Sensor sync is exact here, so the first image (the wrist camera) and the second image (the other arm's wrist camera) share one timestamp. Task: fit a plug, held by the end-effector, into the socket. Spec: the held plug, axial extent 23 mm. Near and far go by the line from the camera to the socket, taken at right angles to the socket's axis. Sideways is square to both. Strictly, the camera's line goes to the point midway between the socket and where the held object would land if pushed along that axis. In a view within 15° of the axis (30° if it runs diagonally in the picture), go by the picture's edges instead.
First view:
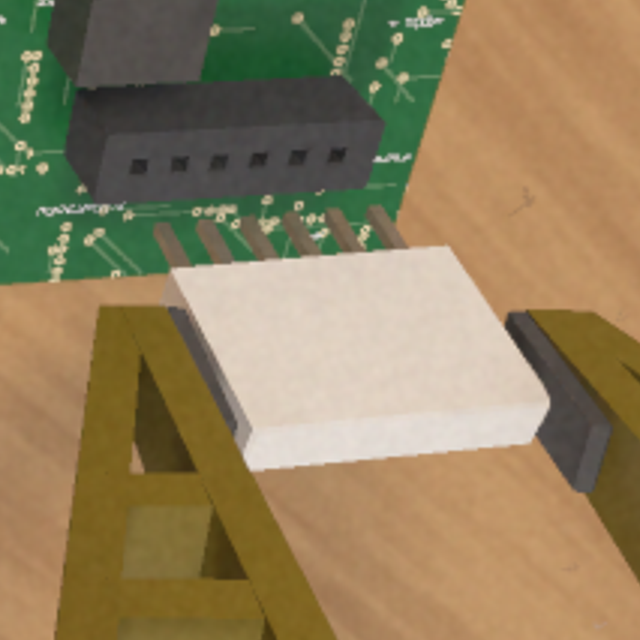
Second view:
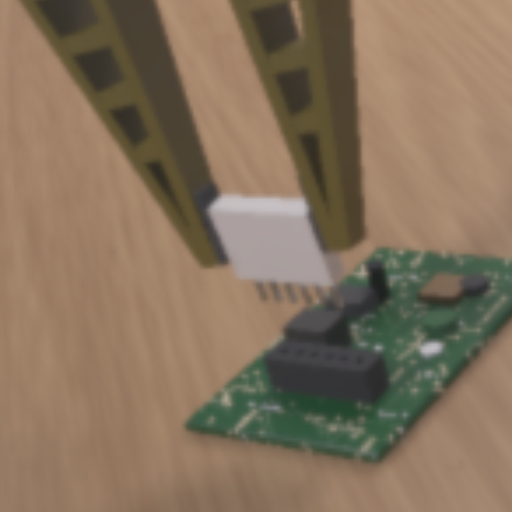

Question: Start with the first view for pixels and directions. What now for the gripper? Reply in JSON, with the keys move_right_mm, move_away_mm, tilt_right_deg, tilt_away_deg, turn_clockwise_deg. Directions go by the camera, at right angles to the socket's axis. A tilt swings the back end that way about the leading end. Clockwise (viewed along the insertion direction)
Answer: {"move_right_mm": 1.0, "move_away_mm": 3.0, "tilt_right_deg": 5, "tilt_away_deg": -6, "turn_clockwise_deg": 1}

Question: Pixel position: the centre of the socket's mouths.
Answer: [239, 162]

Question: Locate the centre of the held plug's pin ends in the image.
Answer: [267, 218]

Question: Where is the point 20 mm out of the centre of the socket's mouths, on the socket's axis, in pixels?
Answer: [353, 308]

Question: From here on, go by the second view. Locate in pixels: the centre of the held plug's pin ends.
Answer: [302, 303]

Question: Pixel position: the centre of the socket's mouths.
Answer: [322, 355]

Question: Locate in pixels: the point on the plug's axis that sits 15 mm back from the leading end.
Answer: [275, 238]

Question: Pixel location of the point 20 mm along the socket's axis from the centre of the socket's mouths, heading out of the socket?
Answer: [296, 262]

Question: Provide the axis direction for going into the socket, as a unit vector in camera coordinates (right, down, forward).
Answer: [0.18, 0.84, 0.51]

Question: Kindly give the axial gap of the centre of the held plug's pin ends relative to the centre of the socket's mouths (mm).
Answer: 10.3

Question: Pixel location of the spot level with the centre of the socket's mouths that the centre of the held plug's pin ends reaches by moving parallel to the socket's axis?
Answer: [315, 349]

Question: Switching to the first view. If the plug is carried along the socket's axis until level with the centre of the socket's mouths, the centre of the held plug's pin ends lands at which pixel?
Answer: [213, 148]

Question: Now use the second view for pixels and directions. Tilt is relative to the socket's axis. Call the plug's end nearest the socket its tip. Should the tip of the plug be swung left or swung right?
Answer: It should be swung left.
